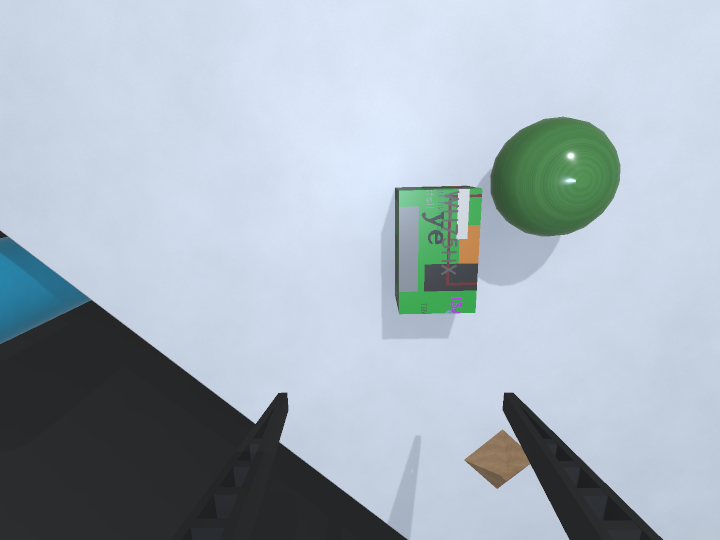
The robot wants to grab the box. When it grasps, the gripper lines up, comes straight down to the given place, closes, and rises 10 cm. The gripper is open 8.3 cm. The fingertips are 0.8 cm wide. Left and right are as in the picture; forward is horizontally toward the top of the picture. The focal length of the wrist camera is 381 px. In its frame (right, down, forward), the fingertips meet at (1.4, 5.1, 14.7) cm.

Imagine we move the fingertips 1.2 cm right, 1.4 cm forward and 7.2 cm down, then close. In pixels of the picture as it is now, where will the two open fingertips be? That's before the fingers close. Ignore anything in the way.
(334, 304) and (483, 303)

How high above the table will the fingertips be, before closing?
1.6 cm

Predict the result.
It slips out as the fingers close.

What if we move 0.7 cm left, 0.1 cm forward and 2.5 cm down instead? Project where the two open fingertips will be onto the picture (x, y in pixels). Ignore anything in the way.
(284, 366) and (469, 366)

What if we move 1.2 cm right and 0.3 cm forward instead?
(318, 395) and (535, 394)
